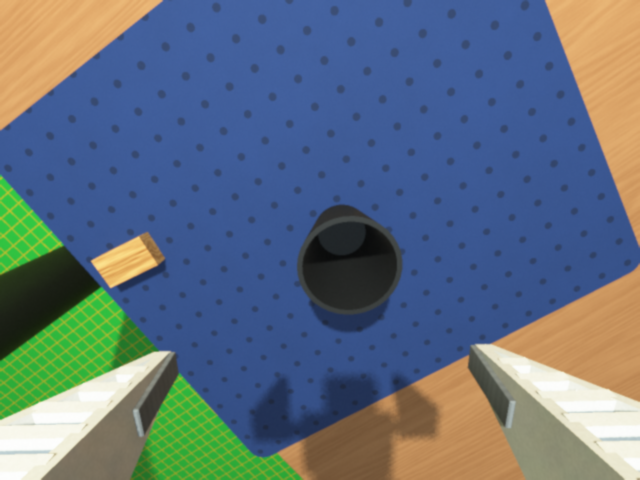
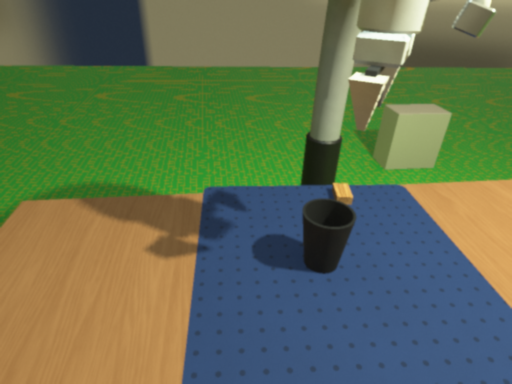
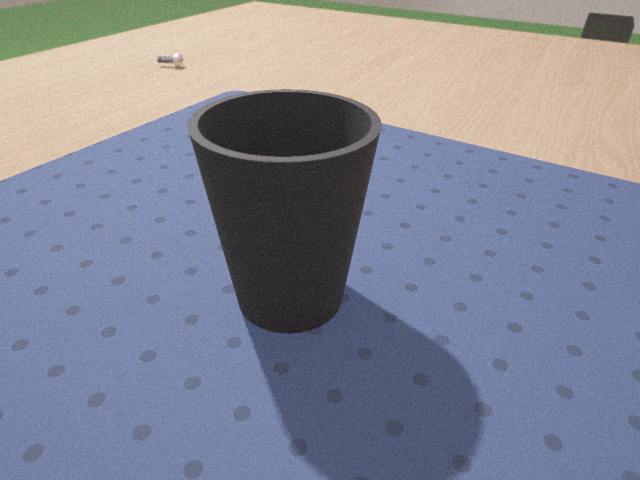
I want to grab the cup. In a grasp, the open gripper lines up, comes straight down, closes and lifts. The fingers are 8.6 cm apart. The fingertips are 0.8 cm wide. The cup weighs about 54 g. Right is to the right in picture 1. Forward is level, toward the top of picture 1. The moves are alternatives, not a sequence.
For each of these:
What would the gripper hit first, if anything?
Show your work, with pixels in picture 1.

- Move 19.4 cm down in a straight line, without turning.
Path of the gripper's tip: (323, 359) to (319, 211)
Height above the table: 21.4 cm to 1.9 cm
After 12.8 cm, a finger hits the cup at (388, 238).
Answer: The cup

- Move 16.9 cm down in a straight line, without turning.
Path of the gripper's tip: (323, 359) to (319, 219)
Height above the table: 21.4 cm to 4.4 cm
After 12.9 cm, a finger hits the cup at (388, 238).
Answer: The cup

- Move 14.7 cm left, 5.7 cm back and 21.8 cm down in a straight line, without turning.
Path of the gripper's tip: (323, 359) to (161, 265)
Height above the table: 21.4 cm to -0.5 cm
After 24.4 cm, a finger hits the wooden block at (117, 273).
Answer: The wooden block
